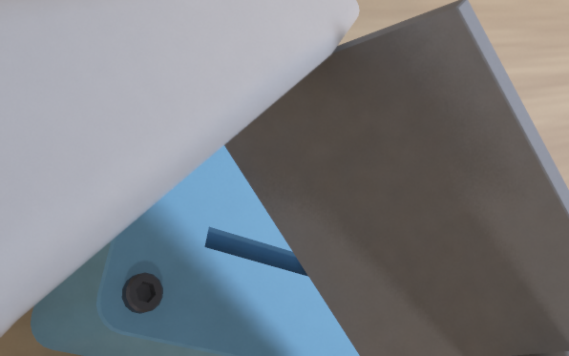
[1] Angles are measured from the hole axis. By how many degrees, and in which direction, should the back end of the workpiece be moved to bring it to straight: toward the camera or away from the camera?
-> 7°, toward the camera
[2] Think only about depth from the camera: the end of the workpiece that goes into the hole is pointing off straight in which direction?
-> Toward the camera
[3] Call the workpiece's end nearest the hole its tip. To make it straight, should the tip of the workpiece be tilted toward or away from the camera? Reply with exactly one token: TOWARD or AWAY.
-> AWAY
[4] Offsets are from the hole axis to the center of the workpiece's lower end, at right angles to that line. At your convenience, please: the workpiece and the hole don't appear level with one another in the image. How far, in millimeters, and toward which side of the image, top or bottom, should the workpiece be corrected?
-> Toward the bottom, 7.4 mm
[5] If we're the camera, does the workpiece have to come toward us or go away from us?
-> away from us
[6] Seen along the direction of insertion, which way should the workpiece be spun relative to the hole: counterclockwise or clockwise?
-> It should be spun counterclockwise.
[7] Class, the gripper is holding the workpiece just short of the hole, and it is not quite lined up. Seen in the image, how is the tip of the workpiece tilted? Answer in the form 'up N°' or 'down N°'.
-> up 3°
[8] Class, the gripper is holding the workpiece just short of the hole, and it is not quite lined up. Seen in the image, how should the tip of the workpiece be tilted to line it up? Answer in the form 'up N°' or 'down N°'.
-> down 3°
